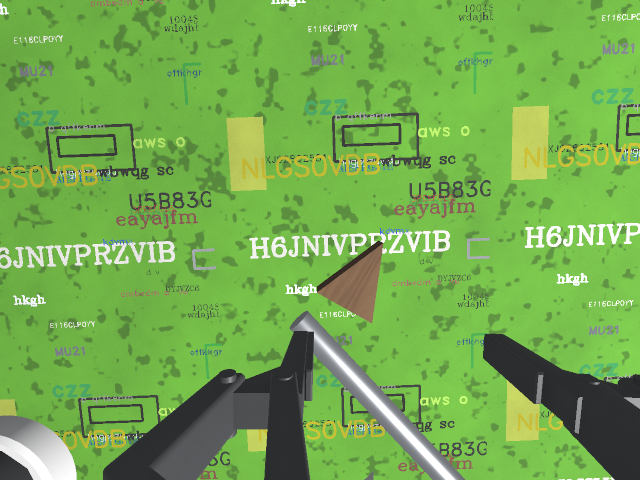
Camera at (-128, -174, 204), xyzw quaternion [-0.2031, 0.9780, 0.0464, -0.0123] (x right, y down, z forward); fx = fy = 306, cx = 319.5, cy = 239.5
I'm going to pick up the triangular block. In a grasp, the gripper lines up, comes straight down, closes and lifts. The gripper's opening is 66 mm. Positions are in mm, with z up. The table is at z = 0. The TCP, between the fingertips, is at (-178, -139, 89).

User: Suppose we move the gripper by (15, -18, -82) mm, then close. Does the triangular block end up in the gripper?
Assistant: Yes
